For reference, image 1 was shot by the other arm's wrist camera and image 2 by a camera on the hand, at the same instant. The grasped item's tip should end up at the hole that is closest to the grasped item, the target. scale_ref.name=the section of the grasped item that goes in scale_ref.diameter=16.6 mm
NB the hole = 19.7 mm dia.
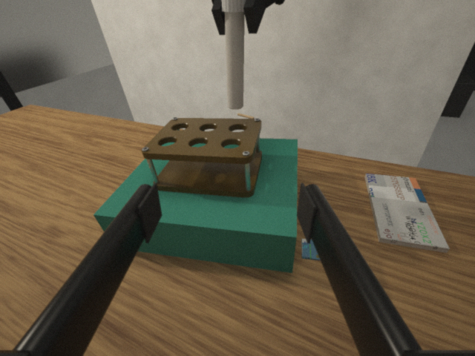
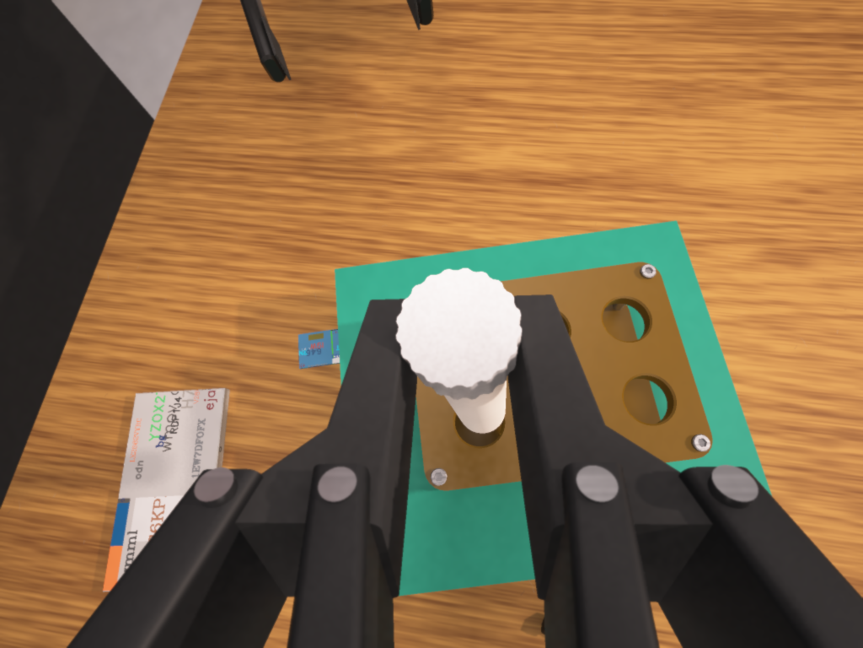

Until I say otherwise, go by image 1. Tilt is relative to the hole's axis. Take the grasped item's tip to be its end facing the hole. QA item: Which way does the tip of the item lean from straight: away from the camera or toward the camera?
The tip leans 2° away from the camera.

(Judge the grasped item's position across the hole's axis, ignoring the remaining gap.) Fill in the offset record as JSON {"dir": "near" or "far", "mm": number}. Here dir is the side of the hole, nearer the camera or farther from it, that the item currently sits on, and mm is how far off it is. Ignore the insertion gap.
{"dir": "near", "mm": 1}

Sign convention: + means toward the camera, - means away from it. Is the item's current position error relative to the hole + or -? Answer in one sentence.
The error is +.

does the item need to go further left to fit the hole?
no

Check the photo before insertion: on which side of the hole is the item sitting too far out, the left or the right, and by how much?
The left, 1 mm

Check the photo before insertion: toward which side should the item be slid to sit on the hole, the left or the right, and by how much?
The right, 1 mm

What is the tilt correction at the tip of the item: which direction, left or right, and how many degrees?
Right, 4°
